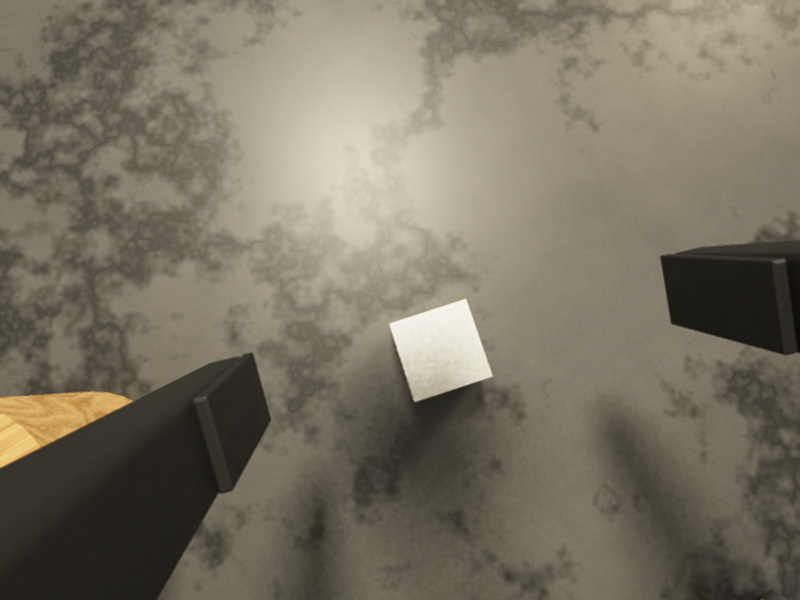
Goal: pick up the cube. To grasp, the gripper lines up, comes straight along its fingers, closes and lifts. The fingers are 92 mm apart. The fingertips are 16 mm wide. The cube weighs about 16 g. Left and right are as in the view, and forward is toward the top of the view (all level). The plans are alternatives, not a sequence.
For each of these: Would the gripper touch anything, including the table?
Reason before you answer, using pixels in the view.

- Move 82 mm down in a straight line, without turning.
Path of the gripper's tip: (466, 337) to (438, 352)
Height above the table: 78 mm to -4 mm
After 76 mm, a finger hits the table at (567, 341).
Answer: Yes.

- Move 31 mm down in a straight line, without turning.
Path of the gripper's tip: (466, 337) to (452, 345)
Height above the table: 78 mm to 47 mm
Nothing is in the way.
Answer: No.

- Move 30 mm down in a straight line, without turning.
Path of the gripper's tip: (466, 337) to (452, 344)
Height above the table: 78 mm to 48 mm
Nothing is in the way.
Answer: No.

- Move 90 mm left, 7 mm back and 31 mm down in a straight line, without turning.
Path of the gripper's tip: (466, 337) to (130, 369)
Height above the table: 78 mm to 47 mm
After 55 mm, a finger hits the wooden cylinder at (35, 441).
Answer: Yes.
